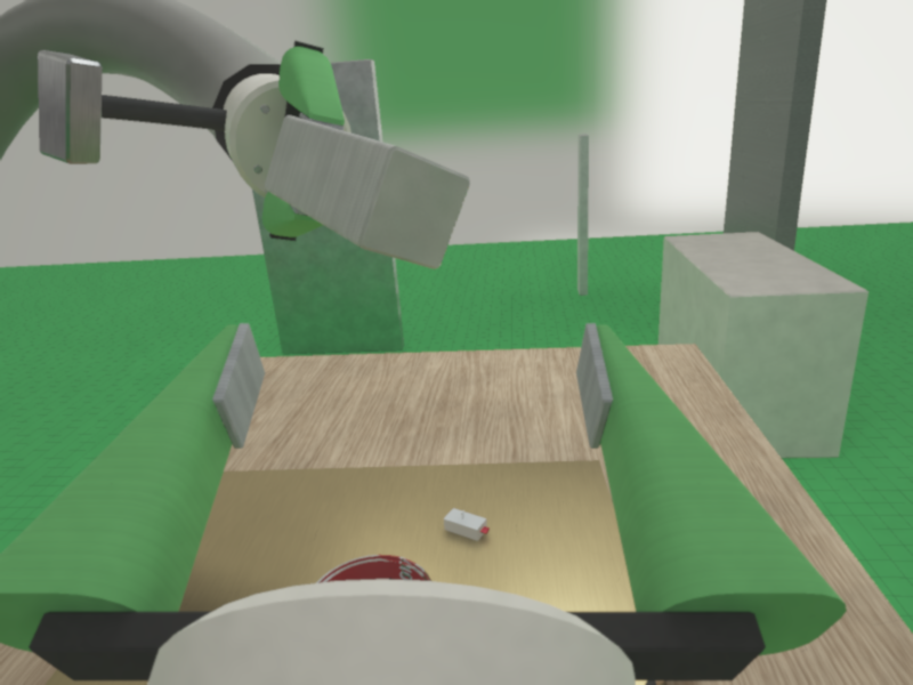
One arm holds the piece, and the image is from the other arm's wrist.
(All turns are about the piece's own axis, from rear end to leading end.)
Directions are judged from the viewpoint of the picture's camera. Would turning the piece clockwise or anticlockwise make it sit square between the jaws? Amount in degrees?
anticlockwise, 11°
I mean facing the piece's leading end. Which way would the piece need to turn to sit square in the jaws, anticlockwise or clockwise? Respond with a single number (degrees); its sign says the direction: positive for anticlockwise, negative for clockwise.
11
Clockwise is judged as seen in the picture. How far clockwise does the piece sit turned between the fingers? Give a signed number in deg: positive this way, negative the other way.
11
